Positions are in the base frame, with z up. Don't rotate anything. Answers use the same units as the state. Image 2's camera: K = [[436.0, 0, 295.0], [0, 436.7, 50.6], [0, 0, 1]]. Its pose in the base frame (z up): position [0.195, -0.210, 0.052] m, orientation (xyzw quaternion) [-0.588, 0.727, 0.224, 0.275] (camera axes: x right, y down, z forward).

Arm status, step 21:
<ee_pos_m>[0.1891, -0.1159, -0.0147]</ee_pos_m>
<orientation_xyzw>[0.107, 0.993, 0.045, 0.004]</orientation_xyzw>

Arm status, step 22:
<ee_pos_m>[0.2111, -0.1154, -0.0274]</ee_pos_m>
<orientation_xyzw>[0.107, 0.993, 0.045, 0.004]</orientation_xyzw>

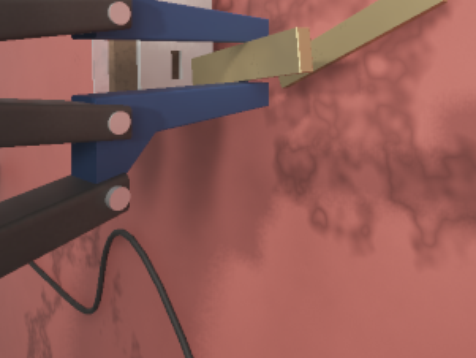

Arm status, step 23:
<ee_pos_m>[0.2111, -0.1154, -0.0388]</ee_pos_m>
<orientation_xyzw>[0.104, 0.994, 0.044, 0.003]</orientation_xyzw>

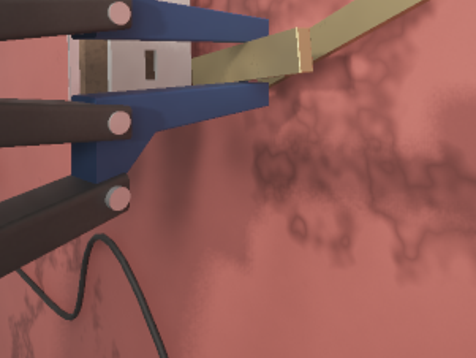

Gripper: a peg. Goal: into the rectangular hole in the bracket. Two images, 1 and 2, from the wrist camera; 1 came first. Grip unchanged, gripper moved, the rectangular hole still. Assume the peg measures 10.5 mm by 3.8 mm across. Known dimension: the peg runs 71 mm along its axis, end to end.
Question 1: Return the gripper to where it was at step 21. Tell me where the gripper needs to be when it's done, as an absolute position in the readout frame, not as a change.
[0.1891, -0.1159, -0.0147]

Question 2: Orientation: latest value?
[0.104, 0.994, 0.044, 0.003]
